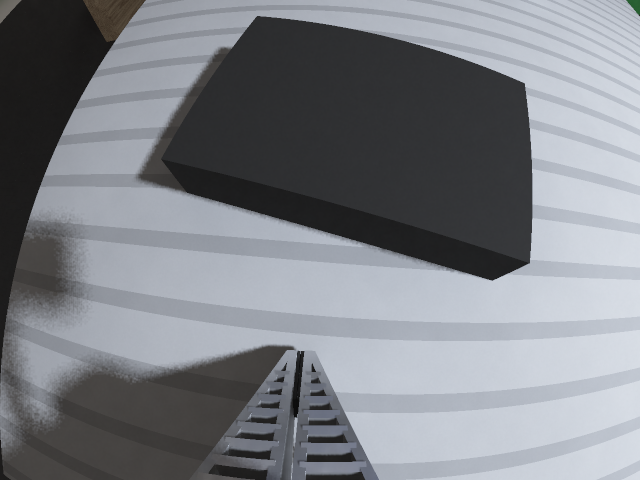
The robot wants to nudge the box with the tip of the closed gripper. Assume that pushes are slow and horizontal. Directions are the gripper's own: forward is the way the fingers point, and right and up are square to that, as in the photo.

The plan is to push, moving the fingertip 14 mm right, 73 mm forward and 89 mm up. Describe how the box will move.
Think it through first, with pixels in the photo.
The push goes from (301, 360) to (334, 125).
In the photo, it goes mostly up.
The center of mass is at (367, 124). Projected to the push's height, it's at (365, 136).
The push's line passes left of the center of mass.
Pushing up, left of the center of mass, turns it clockwise.
Answer: It slides, and turns clockwise by about 15° (seen from above).
